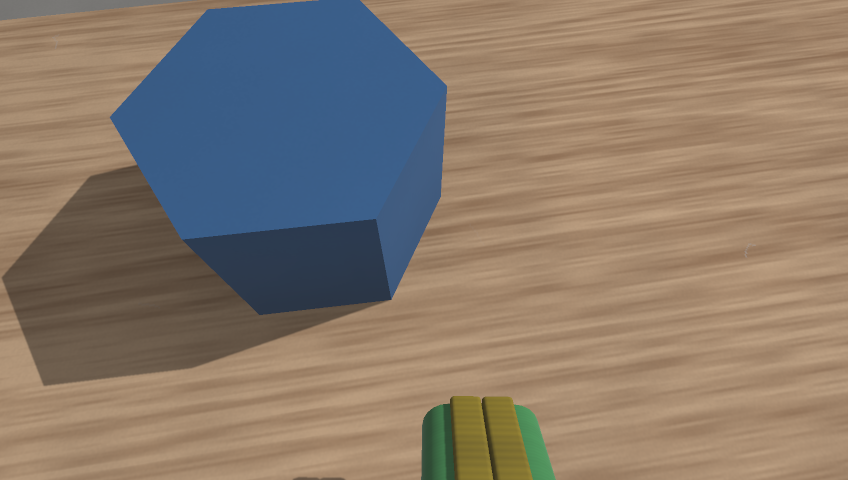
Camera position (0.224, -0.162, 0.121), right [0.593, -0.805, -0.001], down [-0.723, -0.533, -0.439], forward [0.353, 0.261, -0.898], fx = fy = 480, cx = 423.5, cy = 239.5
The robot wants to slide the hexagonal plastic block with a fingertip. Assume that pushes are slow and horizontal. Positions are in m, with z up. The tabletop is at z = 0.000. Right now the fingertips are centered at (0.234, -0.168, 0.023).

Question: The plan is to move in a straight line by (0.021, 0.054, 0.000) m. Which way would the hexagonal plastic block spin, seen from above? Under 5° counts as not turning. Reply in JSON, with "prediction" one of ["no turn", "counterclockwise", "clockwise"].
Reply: {"prediction": "no turn"}
